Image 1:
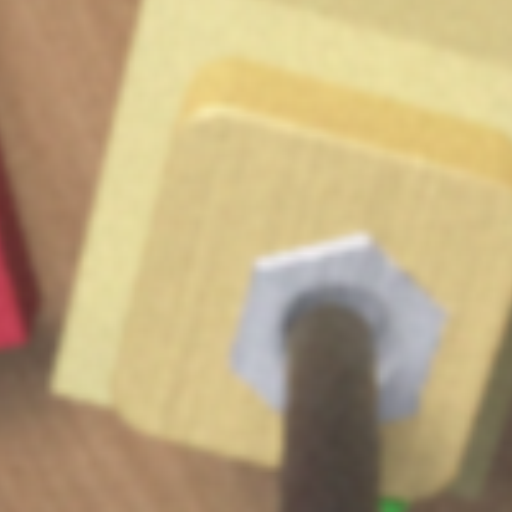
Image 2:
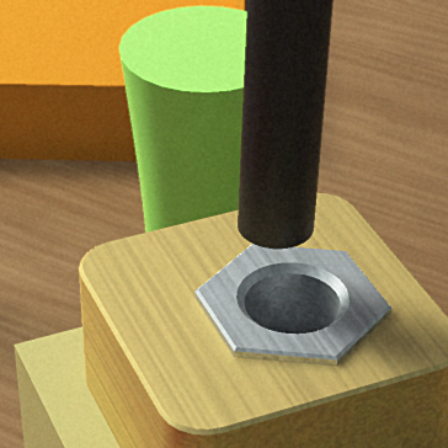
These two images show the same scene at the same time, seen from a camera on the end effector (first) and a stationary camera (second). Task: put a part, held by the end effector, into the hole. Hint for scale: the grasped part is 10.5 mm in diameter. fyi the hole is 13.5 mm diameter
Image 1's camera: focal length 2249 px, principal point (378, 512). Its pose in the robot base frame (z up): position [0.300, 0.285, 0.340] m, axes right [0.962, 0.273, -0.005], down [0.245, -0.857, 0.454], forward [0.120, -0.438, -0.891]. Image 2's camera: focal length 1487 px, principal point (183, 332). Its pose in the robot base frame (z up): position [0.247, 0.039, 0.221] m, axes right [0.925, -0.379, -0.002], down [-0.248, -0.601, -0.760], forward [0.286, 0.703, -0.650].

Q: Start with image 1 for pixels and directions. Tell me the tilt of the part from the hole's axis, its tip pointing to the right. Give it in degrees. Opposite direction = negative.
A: -1

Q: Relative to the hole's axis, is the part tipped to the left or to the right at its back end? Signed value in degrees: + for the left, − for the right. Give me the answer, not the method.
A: -1

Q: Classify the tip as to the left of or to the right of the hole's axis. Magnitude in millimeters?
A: left, 0.5 mm

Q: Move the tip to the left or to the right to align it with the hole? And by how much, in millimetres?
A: right, 0.5 mm

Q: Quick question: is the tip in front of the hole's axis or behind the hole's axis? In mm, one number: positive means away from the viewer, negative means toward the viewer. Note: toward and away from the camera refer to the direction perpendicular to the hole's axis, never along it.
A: -3.9

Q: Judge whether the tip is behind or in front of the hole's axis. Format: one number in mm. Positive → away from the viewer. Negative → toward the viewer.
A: -3.9
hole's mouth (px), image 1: (336, 342)
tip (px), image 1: (332, 345)
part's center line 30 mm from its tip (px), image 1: (330, 457)
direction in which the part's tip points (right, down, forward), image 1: [-0.01, -0.45, 0.89]
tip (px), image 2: (275, 226)
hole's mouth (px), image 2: (292, 297)
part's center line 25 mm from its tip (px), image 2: (285, 64)
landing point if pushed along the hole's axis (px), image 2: (272, 284)
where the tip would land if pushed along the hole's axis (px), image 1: (334, 312)
